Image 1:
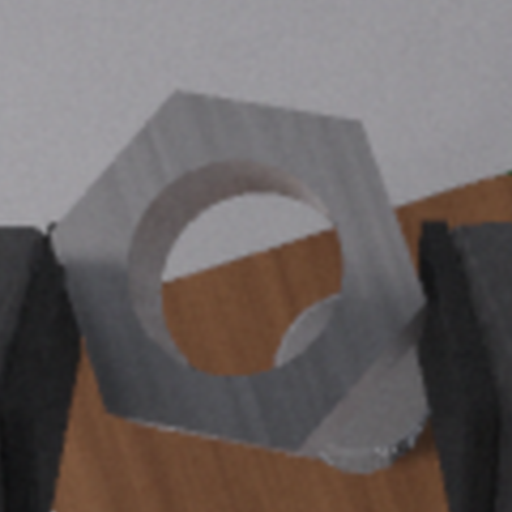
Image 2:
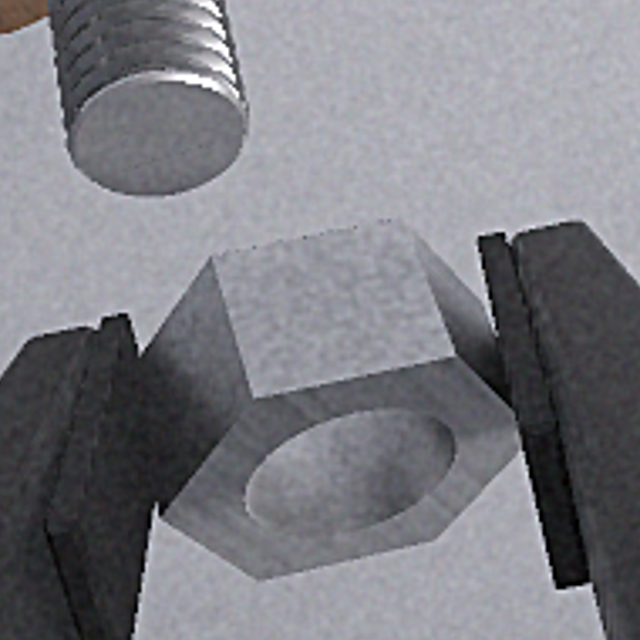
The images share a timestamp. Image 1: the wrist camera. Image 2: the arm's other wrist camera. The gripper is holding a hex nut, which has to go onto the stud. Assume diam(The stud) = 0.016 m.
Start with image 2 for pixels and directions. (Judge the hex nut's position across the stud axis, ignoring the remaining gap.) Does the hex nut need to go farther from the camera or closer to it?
Closer to the camera, by 4.3 mm.
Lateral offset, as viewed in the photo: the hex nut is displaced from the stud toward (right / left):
Right
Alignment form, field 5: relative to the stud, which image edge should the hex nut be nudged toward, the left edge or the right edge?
Left edge
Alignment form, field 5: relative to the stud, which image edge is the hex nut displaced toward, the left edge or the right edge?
Right edge
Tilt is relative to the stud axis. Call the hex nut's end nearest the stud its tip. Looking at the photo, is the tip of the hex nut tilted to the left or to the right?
To the left.
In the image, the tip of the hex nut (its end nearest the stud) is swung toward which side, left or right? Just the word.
left
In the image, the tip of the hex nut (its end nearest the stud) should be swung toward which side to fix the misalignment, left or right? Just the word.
right
